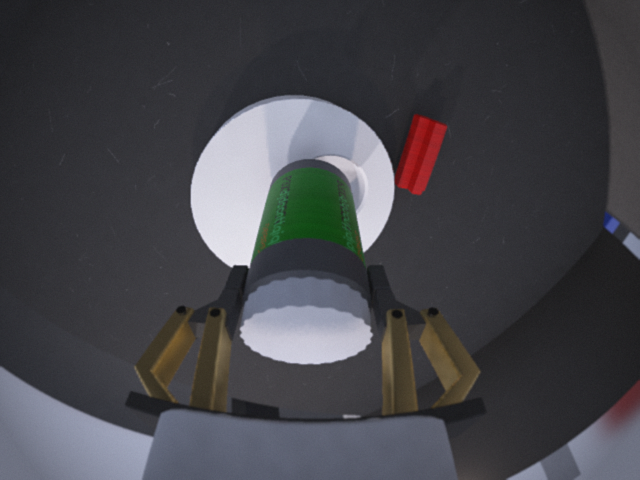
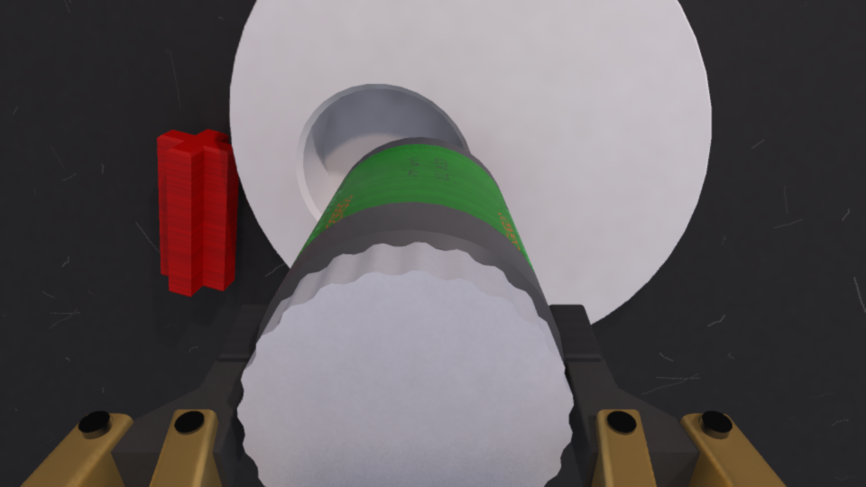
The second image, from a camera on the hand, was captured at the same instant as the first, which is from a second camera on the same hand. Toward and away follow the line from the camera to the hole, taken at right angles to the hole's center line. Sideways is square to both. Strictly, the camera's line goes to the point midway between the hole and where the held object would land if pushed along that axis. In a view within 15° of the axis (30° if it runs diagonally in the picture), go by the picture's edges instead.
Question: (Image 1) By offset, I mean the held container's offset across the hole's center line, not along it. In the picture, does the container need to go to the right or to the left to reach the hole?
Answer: It needs to go to the right.

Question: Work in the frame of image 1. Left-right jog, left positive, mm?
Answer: -11.9 mm

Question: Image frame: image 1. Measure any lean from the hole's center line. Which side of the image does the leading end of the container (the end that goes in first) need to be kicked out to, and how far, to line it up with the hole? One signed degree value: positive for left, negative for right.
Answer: 12°

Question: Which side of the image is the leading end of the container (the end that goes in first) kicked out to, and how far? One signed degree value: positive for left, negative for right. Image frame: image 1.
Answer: -12°

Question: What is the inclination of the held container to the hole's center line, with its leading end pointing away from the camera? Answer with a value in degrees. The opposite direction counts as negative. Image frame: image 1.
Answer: -3

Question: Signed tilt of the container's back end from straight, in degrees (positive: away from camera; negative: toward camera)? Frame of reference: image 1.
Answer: +3°

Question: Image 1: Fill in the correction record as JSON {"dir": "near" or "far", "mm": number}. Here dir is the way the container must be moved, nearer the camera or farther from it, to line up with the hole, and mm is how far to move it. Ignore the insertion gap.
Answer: {"dir": "far", "mm": 13.9}

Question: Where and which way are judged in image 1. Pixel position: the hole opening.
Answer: (328, 194)

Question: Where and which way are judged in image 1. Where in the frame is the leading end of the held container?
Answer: (310, 194)

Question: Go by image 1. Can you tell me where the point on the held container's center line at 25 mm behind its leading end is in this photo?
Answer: (309, 217)

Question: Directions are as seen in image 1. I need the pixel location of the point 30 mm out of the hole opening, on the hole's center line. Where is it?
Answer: (337, 214)

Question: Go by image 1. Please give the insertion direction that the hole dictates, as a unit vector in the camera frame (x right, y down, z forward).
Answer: [-0.18, -0.58, 0.80]

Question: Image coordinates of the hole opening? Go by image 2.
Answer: (383, 177)

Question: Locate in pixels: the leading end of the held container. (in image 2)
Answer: (419, 221)

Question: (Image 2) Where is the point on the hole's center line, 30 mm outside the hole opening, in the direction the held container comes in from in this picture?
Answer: (358, 210)

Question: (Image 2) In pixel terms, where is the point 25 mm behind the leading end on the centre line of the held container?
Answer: (417, 248)

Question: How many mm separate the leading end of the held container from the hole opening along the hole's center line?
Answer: 15.9 mm

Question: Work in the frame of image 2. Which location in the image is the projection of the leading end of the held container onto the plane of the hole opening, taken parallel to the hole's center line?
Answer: (428, 203)

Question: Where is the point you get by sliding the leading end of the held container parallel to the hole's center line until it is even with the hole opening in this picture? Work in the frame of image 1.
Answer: (307, 185)

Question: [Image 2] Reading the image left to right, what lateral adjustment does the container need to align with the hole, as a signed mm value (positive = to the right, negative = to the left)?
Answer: -18.2 mm

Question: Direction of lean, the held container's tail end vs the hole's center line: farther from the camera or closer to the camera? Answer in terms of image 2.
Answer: Closer
